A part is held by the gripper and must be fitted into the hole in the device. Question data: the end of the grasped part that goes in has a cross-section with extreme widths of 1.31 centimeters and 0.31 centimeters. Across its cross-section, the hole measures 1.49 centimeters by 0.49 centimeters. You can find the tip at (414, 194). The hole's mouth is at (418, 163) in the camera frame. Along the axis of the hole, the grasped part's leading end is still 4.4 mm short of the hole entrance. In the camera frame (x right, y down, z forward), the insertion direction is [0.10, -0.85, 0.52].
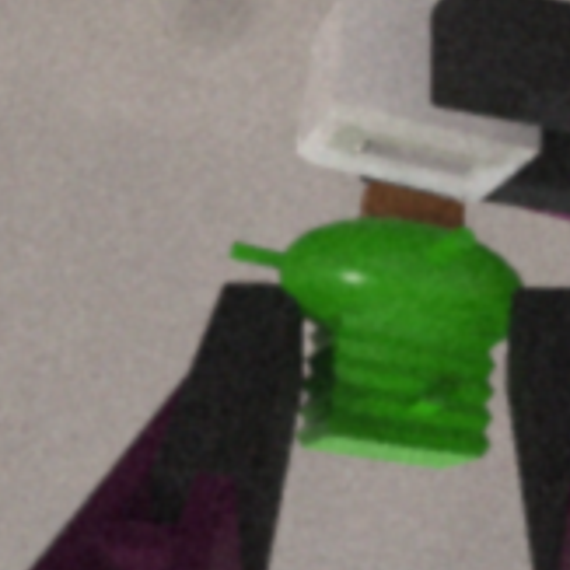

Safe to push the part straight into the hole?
Yes. It's lined up and straight, so guide it straight in.
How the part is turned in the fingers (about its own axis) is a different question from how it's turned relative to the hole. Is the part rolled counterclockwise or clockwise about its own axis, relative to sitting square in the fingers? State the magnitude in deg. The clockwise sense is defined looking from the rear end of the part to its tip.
Clockwise, 21 degrees
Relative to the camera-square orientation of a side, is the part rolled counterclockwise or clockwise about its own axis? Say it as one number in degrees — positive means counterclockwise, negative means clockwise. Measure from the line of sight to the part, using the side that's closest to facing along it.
-20
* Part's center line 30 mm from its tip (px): (392, 427)
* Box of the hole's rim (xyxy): [357, 143, 478, 182]
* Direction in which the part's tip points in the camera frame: [0.10, -0.85, 0.52]
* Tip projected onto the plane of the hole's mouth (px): (417, 164)
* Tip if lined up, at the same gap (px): (415, 194)
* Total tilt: 0 degrees
